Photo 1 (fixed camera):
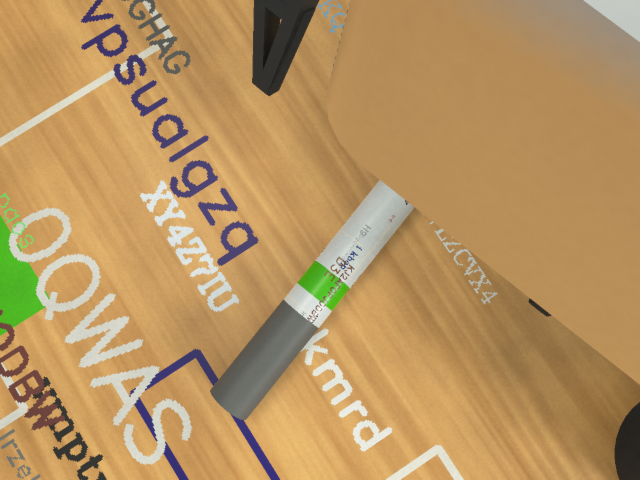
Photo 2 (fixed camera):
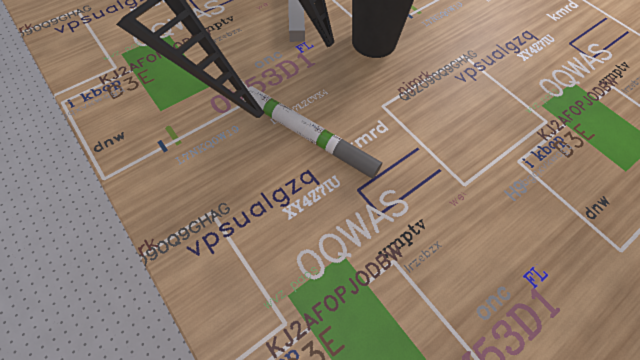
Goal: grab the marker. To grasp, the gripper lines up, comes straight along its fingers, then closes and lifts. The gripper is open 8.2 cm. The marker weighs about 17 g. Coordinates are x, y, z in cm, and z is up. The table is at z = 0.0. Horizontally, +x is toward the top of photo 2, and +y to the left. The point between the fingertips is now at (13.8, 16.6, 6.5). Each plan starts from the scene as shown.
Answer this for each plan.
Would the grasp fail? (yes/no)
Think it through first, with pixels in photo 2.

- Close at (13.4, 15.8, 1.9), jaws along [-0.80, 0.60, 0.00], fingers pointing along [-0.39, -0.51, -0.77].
Open fingertips: (278, 151) and (336, 91)
Their height above the table: 1.9 cm
Way in: clear.
Between the pads: nothing. They close 0.1 cm short of it.
Answer: yes

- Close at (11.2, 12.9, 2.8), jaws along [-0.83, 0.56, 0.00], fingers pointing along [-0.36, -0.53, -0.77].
Open fingertips: (316, 171) and (369, 102)
Their height above the table: 2.8 cm
Way in: clear.
Between the pads: nothing. They close 1.3 cm short of it.
Answer: yes
